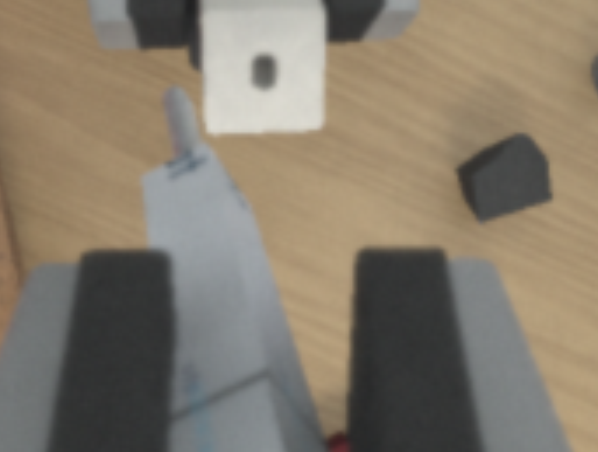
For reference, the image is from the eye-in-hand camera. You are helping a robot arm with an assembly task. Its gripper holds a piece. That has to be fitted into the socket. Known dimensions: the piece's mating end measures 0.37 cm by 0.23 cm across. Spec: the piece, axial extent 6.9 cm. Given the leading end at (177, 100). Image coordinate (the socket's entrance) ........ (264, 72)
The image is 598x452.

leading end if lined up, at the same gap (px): (267, 95)
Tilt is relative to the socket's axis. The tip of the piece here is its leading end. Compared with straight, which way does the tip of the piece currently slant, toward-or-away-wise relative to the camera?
Toward the camera
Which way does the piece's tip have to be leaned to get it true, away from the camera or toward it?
Away
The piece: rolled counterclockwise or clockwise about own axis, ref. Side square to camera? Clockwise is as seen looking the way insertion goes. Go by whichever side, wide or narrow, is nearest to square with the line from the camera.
counterclockwise
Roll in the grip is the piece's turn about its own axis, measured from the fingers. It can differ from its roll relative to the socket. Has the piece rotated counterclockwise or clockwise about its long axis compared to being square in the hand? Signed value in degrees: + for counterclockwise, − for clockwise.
26.5
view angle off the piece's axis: 33.4 degrees
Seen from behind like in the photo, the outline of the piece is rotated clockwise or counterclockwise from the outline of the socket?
counterclockwise
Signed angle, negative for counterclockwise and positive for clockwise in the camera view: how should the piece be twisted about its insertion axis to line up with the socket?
27.3°
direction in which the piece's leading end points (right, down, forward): [-0.18, -0.60, 0.78]
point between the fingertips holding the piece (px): (263, 339)
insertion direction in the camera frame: [-0.07, -0.53, 0.85]
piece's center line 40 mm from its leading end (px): (244, 406)
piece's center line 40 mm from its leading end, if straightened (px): (183, 369)
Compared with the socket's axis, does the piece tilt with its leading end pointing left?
yes
